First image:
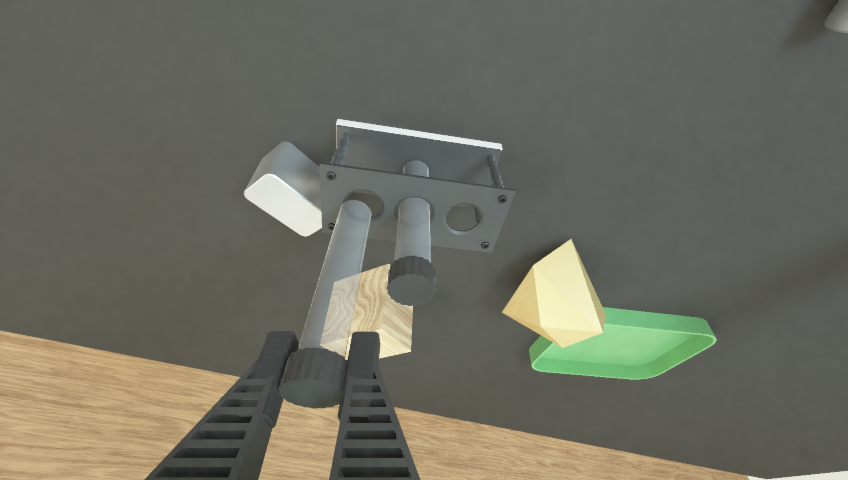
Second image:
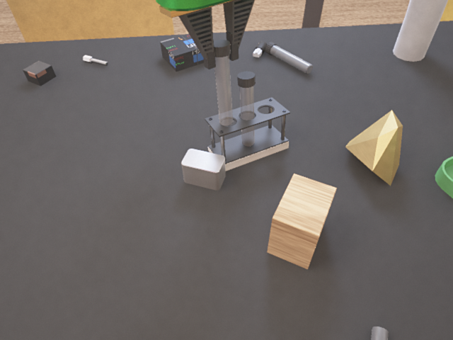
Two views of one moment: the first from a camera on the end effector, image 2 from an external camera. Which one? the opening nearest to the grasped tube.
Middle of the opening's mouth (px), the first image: [363, 206]
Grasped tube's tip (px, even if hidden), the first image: [355, 211]
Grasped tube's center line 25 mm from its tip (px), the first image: [348, 244]
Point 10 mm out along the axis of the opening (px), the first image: [361, 218]
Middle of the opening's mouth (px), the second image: [228, 121]
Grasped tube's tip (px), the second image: [226, 122]
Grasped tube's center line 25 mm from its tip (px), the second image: [224, 104]
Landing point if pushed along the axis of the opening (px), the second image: [226, 123]
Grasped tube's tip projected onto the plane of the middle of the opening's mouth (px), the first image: [356, 210]

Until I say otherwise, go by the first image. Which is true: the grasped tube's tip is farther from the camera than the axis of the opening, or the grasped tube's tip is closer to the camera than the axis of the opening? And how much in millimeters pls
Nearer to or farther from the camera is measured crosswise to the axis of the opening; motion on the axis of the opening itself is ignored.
3.4 mm farther

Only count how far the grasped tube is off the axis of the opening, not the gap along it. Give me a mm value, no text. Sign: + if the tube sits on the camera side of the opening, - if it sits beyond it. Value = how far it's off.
-3.4

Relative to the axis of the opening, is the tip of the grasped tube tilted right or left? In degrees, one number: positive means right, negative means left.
0.0

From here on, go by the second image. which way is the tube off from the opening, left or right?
left

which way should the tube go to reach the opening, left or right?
right
